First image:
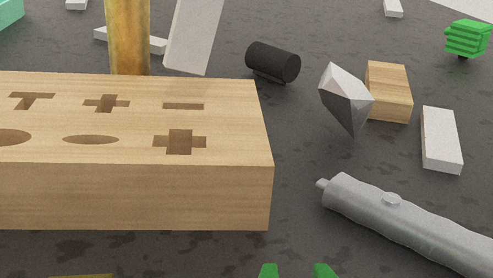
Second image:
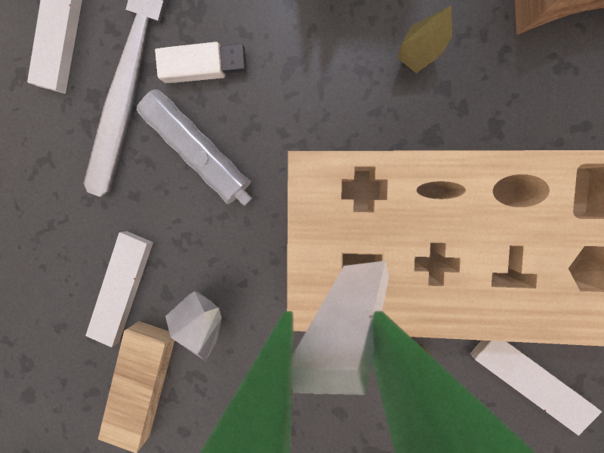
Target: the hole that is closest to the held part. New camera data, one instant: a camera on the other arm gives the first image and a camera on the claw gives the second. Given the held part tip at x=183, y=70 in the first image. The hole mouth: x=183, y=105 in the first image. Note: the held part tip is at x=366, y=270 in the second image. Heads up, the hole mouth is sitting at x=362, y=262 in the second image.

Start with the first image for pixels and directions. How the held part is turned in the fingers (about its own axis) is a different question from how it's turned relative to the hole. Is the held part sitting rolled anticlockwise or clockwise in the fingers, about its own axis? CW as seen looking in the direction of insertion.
Anticlockwise
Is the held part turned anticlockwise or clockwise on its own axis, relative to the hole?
Anticlockwise
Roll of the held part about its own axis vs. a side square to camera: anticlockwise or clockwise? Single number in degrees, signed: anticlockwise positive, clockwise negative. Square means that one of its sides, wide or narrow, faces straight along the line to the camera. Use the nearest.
15
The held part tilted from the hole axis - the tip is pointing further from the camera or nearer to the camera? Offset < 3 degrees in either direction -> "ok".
Nearer
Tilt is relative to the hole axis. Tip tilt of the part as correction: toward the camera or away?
As correction, the tip should be tilted 9° away from the camera.
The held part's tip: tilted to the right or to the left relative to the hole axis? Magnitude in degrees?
14 degrees left
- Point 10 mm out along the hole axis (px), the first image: x=183, y=83
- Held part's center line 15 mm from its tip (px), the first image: x=192, y=35
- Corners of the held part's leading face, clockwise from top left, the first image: x=162, y=63, x=200, y=72, x=204, y=76, x=164, y=67
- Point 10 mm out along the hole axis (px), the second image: x=364, y=267
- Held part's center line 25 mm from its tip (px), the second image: x=355, y=298
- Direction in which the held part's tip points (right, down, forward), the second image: [0.32, -0.25, 0.91]
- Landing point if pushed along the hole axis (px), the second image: x=362, y=262
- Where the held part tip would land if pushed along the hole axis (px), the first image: x=183, y=105
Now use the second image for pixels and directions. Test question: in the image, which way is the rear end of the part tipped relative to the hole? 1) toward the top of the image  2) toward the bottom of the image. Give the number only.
2
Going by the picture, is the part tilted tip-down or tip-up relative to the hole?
tip-up
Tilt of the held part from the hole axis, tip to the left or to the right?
Right
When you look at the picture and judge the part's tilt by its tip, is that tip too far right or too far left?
The tip is too far right.
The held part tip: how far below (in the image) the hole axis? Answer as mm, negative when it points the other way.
0.1
